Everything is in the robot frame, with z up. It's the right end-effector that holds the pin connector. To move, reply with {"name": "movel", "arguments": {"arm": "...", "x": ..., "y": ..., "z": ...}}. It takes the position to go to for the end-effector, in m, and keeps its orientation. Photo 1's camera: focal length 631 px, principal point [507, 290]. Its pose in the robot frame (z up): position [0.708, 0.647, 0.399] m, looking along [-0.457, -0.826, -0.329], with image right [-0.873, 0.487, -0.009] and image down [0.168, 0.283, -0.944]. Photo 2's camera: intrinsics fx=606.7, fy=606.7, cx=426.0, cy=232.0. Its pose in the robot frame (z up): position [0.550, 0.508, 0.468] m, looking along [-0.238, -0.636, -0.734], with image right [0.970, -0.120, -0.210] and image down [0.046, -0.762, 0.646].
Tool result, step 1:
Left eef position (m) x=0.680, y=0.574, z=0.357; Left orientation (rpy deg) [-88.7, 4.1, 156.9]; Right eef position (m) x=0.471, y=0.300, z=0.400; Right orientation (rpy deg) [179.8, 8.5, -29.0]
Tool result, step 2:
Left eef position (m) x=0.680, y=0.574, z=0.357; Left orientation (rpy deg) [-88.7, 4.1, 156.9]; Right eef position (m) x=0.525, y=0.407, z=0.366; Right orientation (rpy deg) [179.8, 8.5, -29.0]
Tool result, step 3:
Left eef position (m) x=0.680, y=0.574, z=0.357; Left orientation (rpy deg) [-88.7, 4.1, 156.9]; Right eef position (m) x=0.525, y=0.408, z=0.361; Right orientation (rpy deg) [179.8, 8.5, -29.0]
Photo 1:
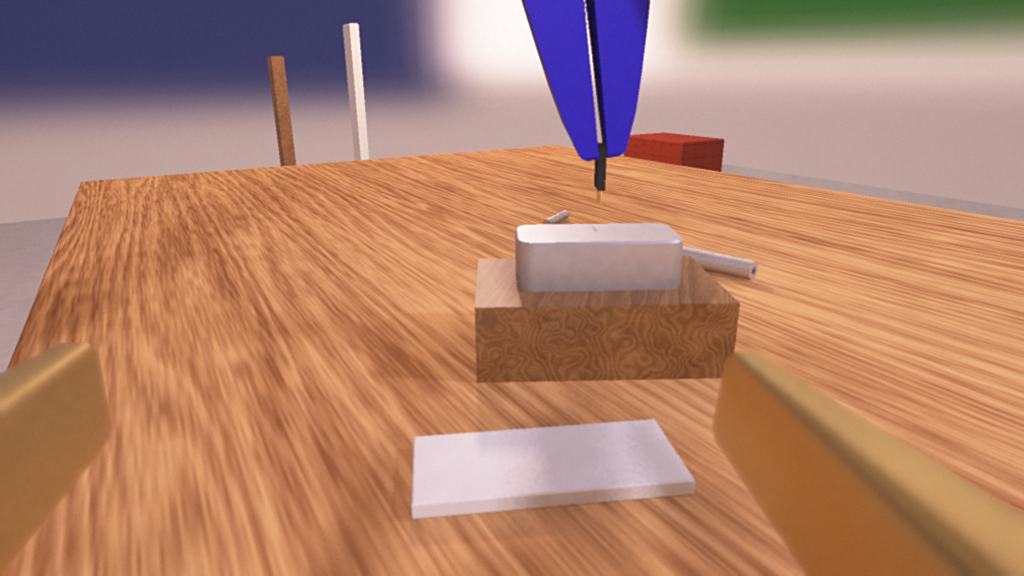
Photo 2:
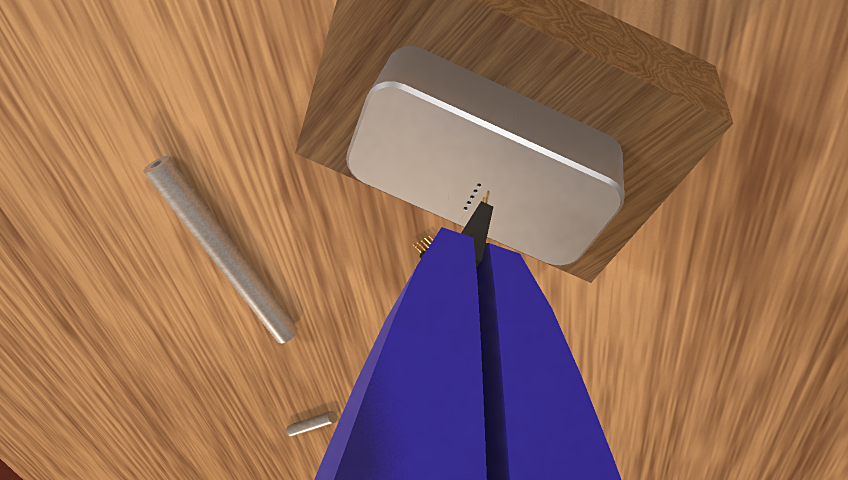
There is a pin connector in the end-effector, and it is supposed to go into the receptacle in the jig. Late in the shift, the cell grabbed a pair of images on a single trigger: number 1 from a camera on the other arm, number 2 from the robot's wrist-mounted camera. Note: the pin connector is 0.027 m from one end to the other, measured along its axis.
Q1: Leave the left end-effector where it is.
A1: {"name": "movel", "arguments": {"arm": "left", "x": 0.680, "y": 0.574, "z": 0.357}}
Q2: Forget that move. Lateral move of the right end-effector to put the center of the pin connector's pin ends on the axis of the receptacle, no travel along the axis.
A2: {"name": "movel", "arguments": {"arm": "right", "x": 0.520, "y": 0.398, "z": 0.361}}
